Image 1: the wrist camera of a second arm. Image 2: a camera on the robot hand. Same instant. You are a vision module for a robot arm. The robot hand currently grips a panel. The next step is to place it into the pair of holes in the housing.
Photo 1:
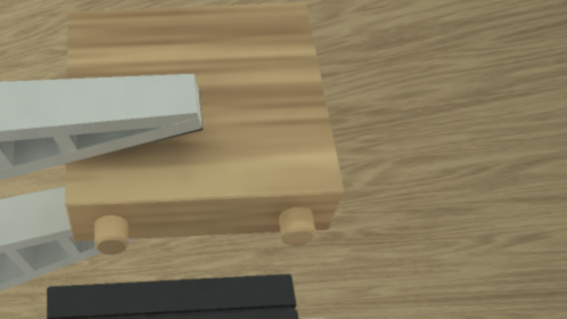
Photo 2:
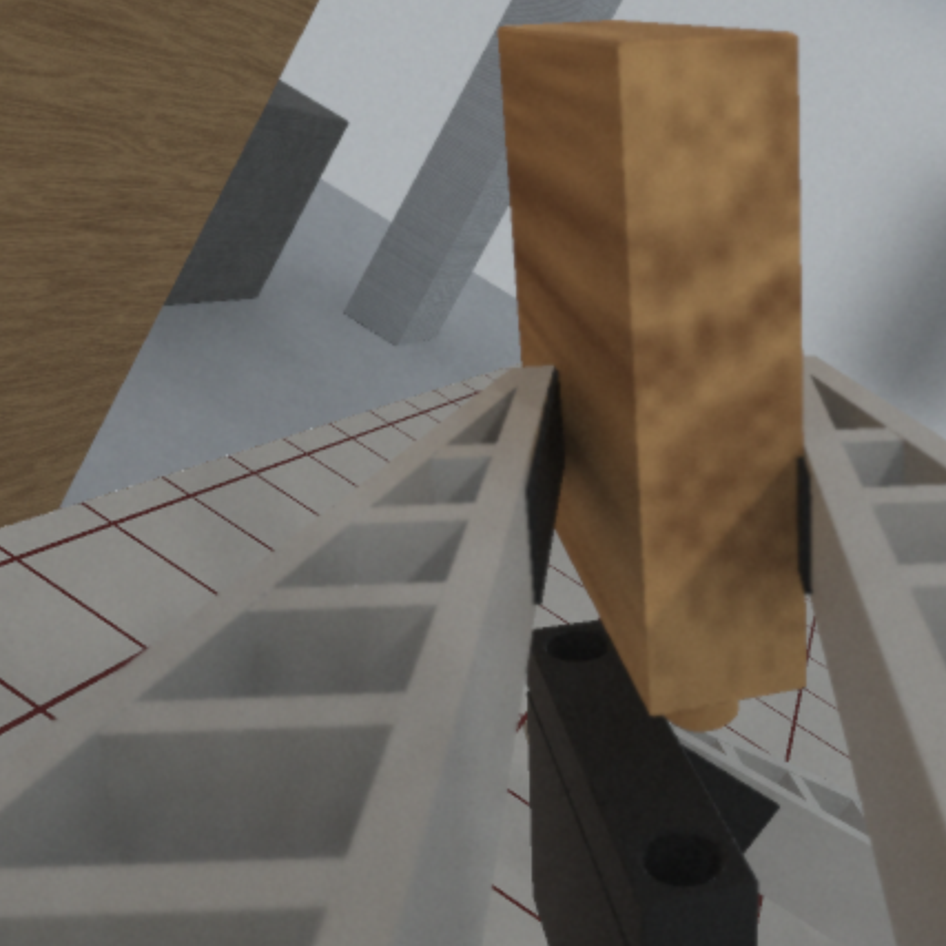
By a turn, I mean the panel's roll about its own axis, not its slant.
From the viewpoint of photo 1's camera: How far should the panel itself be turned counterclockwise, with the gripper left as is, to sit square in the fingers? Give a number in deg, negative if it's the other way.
15.3
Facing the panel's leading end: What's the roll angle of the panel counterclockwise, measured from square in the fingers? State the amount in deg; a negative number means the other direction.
-15.3
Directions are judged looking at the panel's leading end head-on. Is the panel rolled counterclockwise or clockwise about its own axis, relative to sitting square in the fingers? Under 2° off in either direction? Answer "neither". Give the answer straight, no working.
clockwise
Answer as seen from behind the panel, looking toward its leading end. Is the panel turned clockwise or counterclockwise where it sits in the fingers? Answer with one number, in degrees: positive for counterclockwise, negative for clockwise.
15.3
